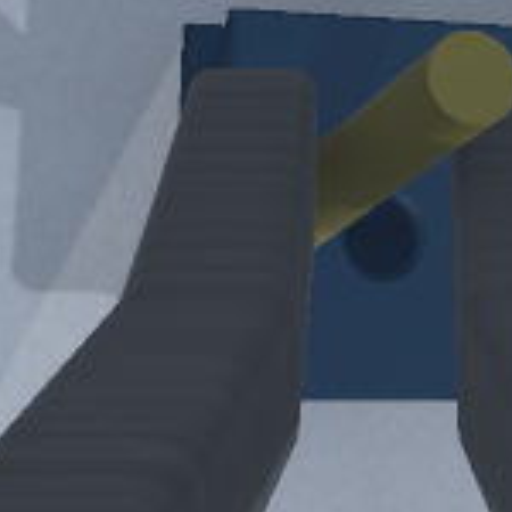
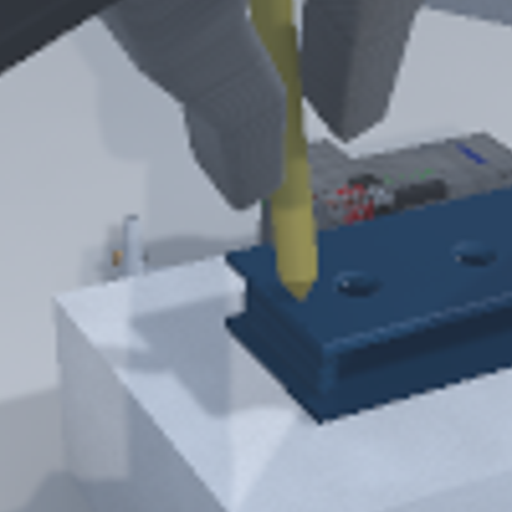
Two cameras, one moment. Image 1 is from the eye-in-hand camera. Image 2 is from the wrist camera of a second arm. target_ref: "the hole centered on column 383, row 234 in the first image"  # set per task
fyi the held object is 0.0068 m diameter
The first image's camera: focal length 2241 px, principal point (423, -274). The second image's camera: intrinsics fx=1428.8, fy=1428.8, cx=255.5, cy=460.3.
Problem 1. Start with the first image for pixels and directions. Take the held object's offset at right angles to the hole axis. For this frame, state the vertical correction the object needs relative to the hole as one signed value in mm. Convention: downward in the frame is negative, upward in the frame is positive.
-1 mm
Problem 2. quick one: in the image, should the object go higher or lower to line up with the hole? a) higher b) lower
b
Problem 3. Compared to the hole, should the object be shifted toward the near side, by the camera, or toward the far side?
Toward the far side, 11 mm.
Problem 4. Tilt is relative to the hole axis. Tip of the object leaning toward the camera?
No
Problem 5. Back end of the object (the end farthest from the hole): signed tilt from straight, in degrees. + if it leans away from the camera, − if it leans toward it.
-2°
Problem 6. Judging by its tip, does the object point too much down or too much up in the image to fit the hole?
down
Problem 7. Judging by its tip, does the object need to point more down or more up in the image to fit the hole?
up
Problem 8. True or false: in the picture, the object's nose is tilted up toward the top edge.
False
